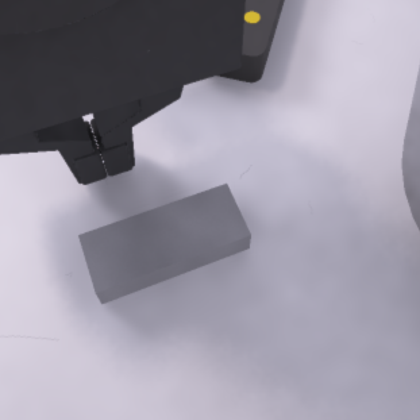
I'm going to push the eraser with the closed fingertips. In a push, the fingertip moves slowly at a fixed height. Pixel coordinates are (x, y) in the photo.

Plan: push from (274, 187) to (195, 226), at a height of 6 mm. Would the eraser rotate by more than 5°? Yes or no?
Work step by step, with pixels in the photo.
In the photo, it goes mostly left.
The center of mass is at (166, 242).
The push's line passes through the center of mass.
Pushing left, through the center of mass, slides it with almost no turn.
Answer: No
